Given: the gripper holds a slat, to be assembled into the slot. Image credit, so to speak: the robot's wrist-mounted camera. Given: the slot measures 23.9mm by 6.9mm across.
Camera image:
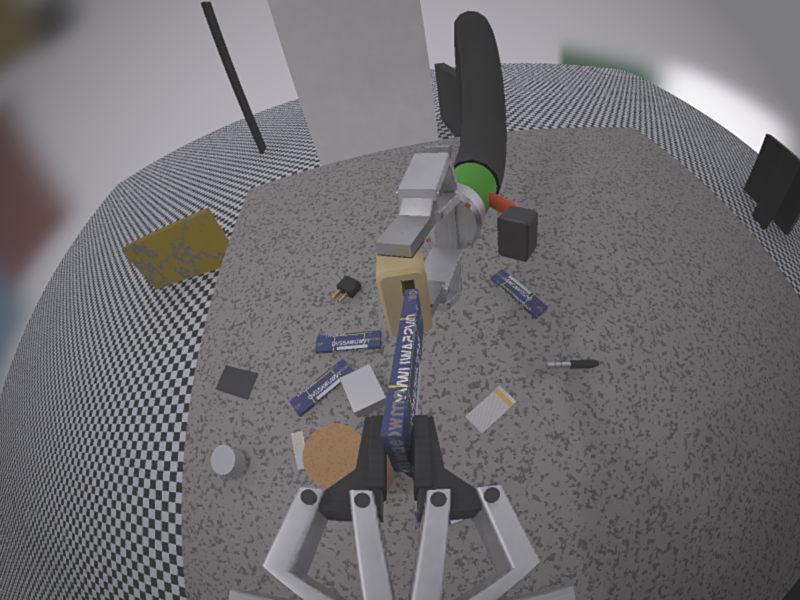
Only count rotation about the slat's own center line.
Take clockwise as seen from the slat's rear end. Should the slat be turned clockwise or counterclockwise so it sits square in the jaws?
Clockwise
